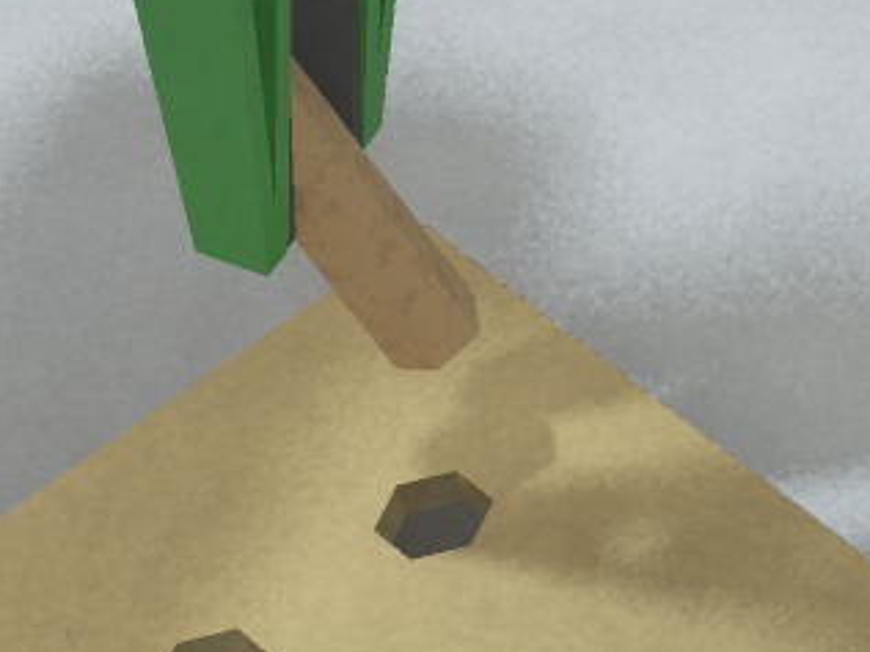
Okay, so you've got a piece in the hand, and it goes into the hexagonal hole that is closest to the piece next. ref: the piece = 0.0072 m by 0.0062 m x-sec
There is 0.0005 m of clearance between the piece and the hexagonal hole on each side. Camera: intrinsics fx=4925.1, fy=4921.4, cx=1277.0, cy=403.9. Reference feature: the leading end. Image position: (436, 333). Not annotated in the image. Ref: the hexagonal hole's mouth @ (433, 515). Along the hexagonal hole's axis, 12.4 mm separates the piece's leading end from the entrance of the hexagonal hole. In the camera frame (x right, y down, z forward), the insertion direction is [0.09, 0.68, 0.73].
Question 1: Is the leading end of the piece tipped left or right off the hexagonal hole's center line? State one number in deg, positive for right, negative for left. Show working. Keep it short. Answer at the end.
Leading end at (436, 333)
10 mm back along its center line: (362, 238)
If it were straight, that would be at (404, 228)
The difference has a component of 42.3 px left
At about 15.39 px/mm, that's 42.3 / 15.39 = 2.7 mm
Its top leans asin(2.7 / 10) = 16° that way, so its leading end points right
Final answer: 16

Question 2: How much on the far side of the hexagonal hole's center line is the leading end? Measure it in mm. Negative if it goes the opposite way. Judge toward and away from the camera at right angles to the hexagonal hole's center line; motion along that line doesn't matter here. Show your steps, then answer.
Leading end at (436, 333), hexagonal hole at (433, 515)
Gap along the axis ≈ 12.4 mm
Pushed straight in, it lands at (474, 456)
Its miss has a component of 43.7 px to the far side
Scale that way ≈ 10.41 px/mm
Offset = 43.7 / 10.41 = 4.2 mm
Final answer: 4.2
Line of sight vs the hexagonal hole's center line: 44 degrees
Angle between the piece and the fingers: 28 degrees
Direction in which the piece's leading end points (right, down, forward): [0.37, 0.62, 0.70]
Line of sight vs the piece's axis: 52 degrees
